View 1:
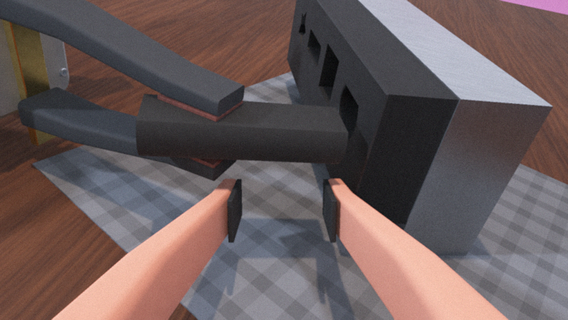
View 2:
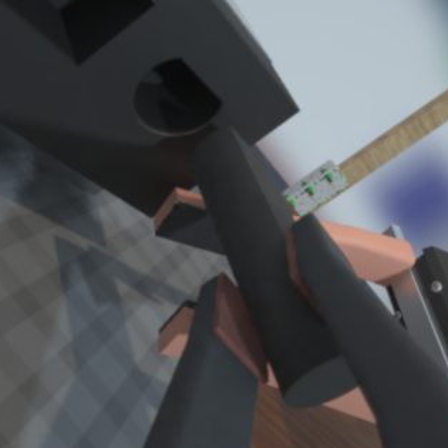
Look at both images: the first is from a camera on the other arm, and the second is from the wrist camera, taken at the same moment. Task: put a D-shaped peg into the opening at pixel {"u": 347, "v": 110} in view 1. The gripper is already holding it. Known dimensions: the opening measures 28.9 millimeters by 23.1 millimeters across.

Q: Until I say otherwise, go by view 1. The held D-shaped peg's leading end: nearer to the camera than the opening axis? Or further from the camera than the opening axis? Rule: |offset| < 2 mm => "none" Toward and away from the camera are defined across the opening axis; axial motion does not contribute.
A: Nearer
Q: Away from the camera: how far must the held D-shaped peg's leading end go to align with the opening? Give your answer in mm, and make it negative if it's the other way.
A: 19.7
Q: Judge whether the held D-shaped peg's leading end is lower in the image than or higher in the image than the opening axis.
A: Lower
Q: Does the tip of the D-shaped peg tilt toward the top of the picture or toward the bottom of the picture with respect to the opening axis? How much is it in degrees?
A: 0.0°
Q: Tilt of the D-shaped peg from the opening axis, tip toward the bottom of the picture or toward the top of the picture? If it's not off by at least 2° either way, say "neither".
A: neither
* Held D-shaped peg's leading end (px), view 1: (337, 134)
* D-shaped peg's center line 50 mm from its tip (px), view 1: (225, 127)
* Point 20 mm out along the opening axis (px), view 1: (308, 108)
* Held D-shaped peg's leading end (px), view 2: (229, 157)
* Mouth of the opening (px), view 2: (180, 98)
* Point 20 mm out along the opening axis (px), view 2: (198, 139)
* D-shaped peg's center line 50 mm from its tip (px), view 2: (284, 273)
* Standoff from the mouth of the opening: 10.6 mm
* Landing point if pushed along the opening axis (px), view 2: (220, 137)
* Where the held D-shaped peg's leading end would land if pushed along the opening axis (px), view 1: (360, 135)
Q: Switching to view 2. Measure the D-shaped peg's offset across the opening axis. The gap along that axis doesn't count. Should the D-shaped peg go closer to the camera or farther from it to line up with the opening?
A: Closer
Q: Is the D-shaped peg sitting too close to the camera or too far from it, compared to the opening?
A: Too far
